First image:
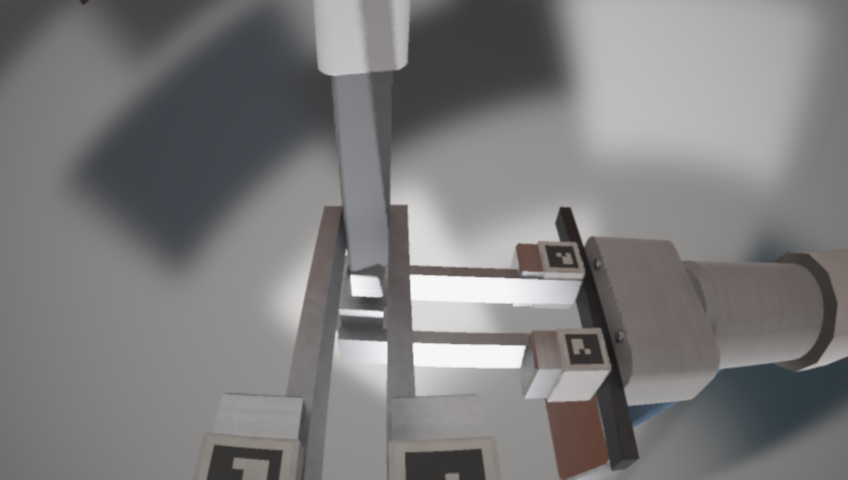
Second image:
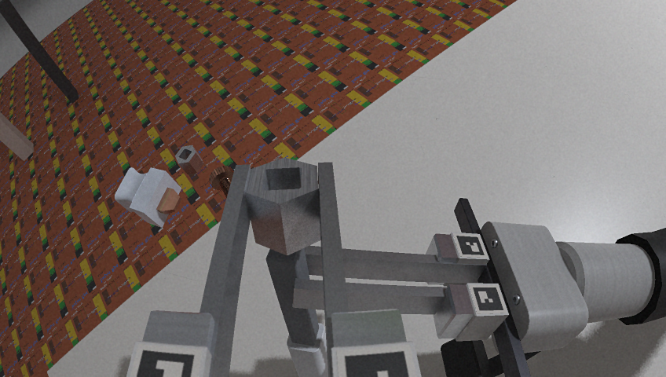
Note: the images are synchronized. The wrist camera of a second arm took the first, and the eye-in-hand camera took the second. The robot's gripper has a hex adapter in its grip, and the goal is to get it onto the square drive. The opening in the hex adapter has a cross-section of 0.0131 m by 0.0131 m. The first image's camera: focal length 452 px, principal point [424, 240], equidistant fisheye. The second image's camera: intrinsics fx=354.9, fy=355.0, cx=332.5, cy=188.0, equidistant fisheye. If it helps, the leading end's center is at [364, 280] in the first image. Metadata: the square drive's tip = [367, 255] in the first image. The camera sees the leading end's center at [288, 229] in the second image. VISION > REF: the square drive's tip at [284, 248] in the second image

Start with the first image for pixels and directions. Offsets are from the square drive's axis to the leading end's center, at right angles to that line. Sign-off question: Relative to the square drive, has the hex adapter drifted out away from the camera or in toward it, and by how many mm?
In toward the camera, 3 mm

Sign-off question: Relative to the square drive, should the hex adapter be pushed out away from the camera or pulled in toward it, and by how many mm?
Out away from the camera, 3 mm

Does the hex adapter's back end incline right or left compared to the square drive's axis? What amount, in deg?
left, 0.6°

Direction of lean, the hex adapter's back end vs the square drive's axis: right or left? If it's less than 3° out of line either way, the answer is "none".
none

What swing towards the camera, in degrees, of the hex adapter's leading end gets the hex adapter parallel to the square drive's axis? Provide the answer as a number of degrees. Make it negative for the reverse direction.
3.1

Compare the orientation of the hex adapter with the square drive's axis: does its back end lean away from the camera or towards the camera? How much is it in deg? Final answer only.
towards, 3.1°

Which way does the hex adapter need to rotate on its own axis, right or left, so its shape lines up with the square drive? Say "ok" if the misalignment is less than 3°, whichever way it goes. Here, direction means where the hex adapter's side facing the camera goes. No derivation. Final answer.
right
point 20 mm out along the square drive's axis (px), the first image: [369, 290]
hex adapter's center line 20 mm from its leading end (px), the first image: [366, 314]
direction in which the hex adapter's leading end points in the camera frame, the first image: [0.06, -0.70, -0.71]
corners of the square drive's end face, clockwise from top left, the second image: [275, 238], [300, 240], [293, 260], [267, 257]
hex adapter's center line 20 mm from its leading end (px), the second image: [283, 187]
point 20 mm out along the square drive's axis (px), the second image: [275, 210]
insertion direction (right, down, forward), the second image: [0.07, 0.80, 0.59]
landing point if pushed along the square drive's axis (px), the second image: [292, 246]
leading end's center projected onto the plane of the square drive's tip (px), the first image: [363, 262]

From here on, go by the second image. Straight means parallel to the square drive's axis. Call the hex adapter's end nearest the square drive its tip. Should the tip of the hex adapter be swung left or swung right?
It should be swung right.

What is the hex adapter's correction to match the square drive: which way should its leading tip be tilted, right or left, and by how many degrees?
Right, 3.1 degrees
